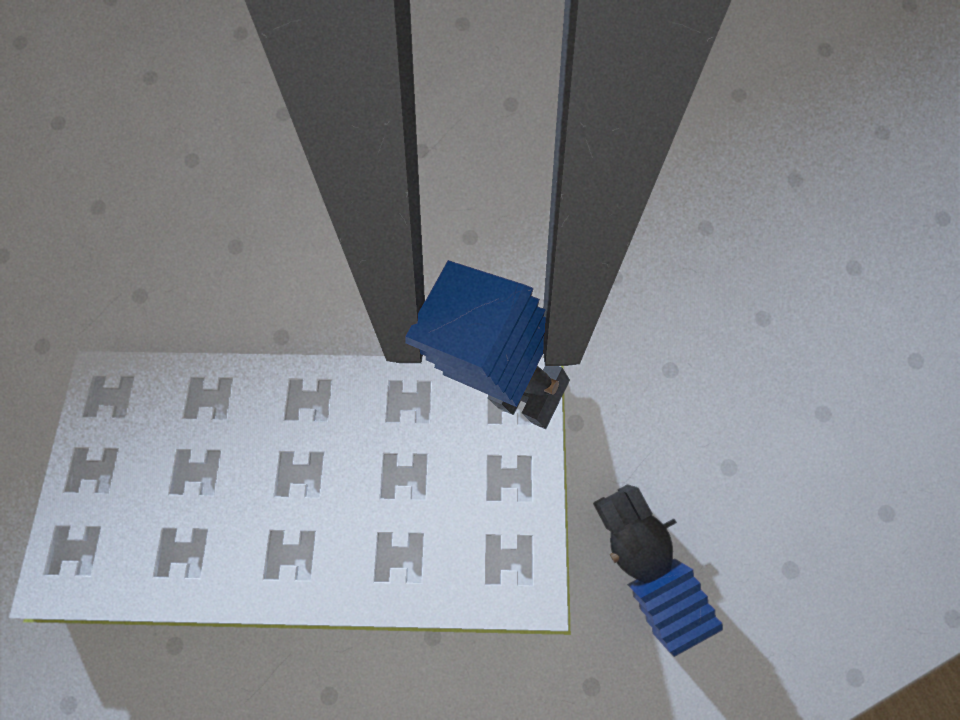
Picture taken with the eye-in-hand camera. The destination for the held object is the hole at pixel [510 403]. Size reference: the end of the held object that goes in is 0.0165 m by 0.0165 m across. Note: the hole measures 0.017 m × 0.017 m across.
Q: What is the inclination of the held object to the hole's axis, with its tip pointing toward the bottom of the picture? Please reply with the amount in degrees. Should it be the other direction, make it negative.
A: 4
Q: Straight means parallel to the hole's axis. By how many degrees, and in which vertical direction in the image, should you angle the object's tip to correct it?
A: 4° up
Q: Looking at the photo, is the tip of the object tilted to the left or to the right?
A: To the right.
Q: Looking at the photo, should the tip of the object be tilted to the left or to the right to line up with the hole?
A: To the left.
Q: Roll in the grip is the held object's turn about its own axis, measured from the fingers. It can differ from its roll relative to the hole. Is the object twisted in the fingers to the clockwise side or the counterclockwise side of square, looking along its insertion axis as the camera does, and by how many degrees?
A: the clockwise side, 28 degrees
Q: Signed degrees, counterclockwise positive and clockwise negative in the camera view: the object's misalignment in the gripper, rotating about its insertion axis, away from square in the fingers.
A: -28°
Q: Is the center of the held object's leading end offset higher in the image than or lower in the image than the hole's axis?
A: Lower
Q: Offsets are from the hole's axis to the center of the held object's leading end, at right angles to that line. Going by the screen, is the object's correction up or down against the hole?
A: The correction is up on the screen.
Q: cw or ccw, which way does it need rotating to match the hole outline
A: ccw
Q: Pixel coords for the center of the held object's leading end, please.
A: [534, 395]
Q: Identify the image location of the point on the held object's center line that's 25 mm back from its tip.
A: [509, 366]
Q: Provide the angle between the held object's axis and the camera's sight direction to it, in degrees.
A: 24 deg
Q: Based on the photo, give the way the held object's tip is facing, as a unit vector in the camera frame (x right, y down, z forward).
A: [0.34, 0.36, 0.87]
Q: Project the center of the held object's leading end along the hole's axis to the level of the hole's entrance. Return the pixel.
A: [523, 433]
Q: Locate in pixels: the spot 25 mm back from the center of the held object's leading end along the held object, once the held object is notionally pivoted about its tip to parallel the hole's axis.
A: [542, 369]
